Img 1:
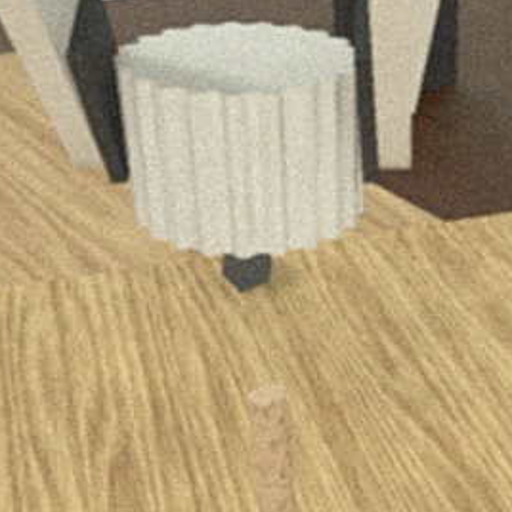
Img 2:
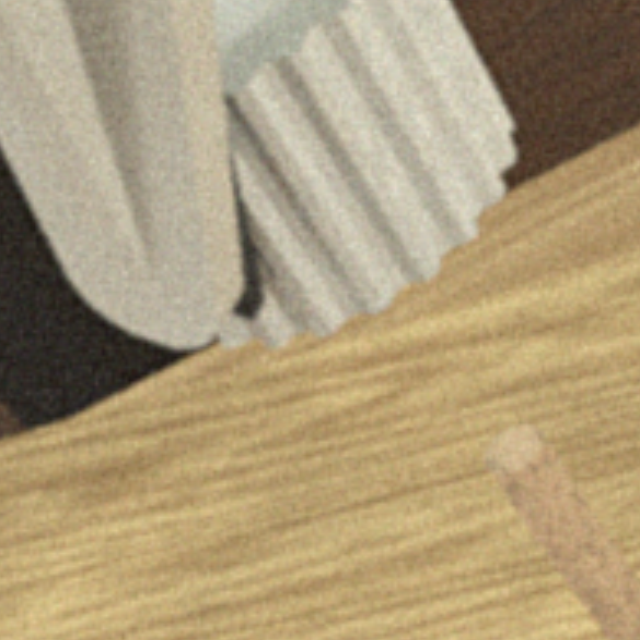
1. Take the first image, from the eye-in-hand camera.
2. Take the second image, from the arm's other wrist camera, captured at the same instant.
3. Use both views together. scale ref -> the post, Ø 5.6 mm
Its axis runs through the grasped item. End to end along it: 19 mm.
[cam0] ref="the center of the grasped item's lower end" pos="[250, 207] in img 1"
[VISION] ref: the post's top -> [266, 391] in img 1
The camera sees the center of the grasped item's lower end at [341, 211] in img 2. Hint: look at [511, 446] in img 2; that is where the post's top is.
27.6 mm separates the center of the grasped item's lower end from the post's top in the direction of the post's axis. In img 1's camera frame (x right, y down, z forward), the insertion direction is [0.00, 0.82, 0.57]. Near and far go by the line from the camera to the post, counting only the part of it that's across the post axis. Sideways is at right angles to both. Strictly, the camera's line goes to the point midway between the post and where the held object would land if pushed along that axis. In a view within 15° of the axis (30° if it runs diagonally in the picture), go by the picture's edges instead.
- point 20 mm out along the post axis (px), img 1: [254, 264]
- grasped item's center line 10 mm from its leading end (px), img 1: [245, 132]
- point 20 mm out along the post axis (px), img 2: [400, 282]
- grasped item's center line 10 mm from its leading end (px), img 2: [275, 107]
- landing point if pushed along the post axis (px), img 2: [501, 445]
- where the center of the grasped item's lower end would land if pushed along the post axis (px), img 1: [267, 387]
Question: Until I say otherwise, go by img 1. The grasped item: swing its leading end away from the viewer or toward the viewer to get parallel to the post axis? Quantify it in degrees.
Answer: 1 degree toward
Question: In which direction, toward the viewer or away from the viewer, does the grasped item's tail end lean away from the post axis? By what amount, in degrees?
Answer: 1 degree toward
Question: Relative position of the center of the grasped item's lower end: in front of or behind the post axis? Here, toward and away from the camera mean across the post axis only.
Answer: behind
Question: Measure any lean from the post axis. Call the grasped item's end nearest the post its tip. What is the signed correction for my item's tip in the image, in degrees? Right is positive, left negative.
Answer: 2°
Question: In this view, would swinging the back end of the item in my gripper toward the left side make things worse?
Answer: No
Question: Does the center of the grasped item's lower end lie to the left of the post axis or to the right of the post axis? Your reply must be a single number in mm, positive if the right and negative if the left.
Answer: 0.2
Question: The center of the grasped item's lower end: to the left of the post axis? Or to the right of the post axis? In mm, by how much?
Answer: 0.2 mm right
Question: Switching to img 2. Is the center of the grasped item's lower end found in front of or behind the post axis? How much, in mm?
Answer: 0.9 mm behind
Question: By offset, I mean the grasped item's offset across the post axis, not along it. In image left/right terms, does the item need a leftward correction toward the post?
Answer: No
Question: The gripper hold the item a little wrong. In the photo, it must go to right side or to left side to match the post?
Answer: Right side
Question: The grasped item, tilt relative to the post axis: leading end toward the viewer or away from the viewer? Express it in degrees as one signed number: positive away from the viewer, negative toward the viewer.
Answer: -1
